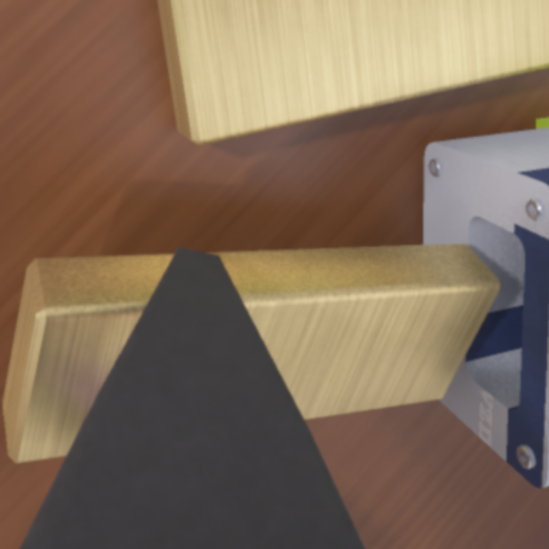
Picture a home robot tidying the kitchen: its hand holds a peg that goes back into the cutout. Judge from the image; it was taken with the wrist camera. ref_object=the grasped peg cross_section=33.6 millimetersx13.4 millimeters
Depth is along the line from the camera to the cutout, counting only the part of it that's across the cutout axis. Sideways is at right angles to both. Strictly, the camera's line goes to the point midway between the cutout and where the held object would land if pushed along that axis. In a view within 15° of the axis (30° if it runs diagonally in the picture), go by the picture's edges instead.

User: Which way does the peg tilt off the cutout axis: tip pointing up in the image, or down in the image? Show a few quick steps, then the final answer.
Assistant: Tip at (455, 321)
50 mm back along its center line: (244, 341)
If it were straight, that would be at (234, 371)
The difference has a component of 26.6 px up in the image
At about 5.64 px/mm, that's 26.6 / 5.64 = 4.7 mm
Its back end leans asin(4.7 / 50) = 5° that way, so its tip points down in the image
So: Down
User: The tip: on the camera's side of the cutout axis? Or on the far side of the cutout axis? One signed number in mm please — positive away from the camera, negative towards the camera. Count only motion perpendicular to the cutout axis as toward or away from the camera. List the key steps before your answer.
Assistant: Tip at (455, 321), cutout at (493, 311)
Gap along the axis ≈ 5.1 mm
Pushed straight in, it lands at (475, 317)
Its miss has a component of 18.6 px away from the camera
Scale that way ≈ 2.68 px/mm
Offset = 18.6 / 2.68 = 6.9 mm
So: 6.9
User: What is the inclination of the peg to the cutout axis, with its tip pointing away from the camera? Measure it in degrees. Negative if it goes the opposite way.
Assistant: 9
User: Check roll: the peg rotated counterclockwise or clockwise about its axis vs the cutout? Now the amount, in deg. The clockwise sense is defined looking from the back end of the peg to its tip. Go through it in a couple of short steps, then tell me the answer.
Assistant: Across its tip, its midline runs from (441, 303) to (470, 341)
Matched to the cutout, that would run from (439, 311) to (473, 333)
So it's rolled about 21° clockwise
So: Clockwise, 21°
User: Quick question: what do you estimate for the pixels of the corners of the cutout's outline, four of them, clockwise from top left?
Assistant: (468, 211), (525, 238), (519, 417), (465, 374)
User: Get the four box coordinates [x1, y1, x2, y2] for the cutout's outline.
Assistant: [465, 211, 525, 417]
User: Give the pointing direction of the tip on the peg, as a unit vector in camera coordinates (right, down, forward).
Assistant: [0.89, 0.06, 0.44]
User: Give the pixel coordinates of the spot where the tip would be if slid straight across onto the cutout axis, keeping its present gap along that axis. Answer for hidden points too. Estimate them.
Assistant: (472, 316)
